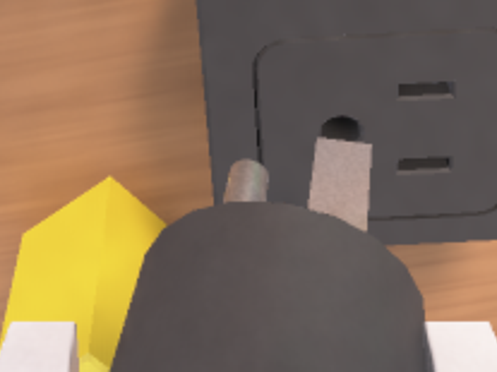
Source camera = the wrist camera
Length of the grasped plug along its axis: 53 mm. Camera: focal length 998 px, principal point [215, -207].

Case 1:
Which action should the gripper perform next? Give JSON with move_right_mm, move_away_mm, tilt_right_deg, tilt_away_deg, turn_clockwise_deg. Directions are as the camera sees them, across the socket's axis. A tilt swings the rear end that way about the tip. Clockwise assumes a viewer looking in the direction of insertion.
{"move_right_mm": 11.8, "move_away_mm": 5.9, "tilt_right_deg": 11, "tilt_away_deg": 2, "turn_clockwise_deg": -4}
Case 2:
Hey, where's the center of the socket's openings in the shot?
[385, 131]
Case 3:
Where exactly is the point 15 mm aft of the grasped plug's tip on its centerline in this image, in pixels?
[283, 283]
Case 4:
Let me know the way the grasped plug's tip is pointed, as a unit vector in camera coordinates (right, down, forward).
[0.18, -0.40, 0.90]
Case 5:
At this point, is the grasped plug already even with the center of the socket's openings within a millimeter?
No
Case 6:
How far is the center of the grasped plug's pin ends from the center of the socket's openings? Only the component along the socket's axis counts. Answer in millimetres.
12.1 mm
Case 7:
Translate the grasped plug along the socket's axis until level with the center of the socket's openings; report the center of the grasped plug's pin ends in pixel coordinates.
[291, 109]
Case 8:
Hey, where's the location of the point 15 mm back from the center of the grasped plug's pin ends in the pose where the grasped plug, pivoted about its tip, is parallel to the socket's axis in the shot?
[309, 285]
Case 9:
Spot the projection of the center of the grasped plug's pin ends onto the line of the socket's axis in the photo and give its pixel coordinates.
[401, 202]
